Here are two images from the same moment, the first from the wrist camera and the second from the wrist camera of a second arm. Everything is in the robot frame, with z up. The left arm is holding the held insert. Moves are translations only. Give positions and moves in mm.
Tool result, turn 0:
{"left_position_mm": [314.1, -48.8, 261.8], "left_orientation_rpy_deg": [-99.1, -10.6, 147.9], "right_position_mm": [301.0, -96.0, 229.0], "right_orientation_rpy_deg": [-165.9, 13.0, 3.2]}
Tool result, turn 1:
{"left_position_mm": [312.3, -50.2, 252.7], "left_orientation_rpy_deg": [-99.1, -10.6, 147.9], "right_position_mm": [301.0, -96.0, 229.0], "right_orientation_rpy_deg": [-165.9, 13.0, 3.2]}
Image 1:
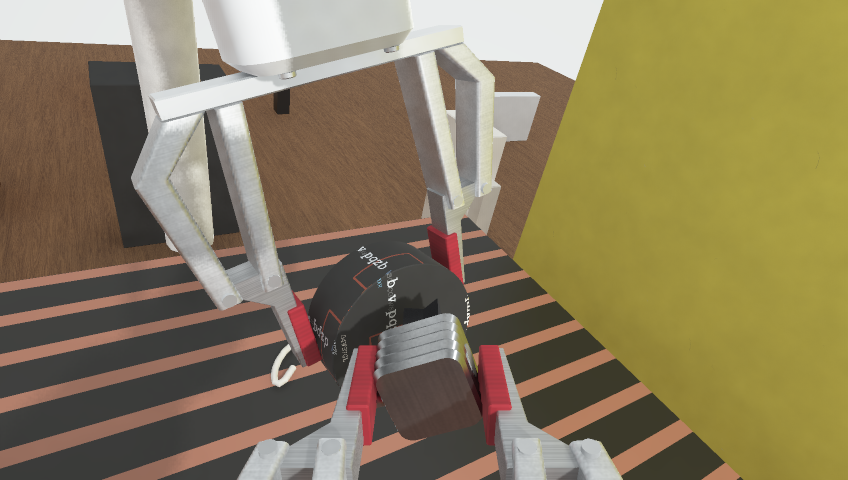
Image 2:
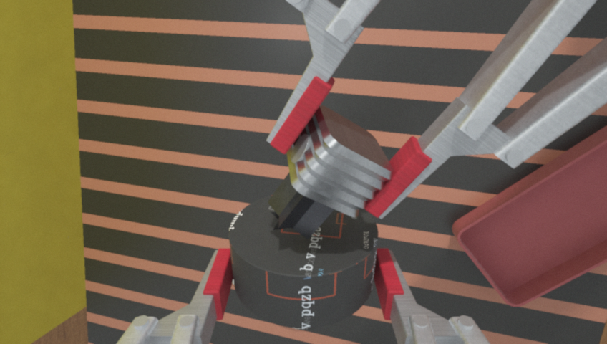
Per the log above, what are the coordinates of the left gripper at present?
[312.3, -50.2, 252.7]

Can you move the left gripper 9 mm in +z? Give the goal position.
[312.3, -50.2, 261.7]

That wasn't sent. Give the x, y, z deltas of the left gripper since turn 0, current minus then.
[-1.8, -1.4, -9.1]
